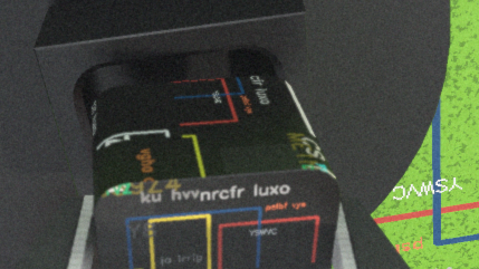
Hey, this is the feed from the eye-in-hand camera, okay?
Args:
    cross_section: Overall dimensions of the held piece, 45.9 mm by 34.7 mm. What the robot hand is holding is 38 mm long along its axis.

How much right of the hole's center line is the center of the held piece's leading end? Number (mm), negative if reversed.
+2.3
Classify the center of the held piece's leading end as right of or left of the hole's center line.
Right
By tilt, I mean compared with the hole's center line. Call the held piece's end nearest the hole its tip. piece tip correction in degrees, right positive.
6
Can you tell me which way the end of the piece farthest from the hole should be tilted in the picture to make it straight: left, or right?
Left
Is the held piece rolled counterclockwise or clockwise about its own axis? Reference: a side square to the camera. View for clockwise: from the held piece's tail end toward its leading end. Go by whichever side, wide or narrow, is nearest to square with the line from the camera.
Clockwise
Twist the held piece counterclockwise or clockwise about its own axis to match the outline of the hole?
Counterclockwise
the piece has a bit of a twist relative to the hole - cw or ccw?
cw
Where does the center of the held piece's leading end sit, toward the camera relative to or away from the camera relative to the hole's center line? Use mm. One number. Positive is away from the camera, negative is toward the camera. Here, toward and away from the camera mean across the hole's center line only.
-2.7
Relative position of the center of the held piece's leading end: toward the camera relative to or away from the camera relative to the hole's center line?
Toward
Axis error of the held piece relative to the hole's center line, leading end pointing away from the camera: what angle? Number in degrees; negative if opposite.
+1
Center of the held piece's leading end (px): (195, 147)
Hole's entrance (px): (185, 127)
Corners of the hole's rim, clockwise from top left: (74, 74), (274, 48), (285, 174), (107, 196)
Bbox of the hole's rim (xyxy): [74, 48, 285, 196]
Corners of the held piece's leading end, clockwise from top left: (88, 86), (296, 73), (287, 199), (102, 215)
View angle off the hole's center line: 31°
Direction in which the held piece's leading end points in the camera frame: [-0.14, -0.58, 0.80]
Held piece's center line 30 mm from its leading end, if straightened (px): (197, 228)
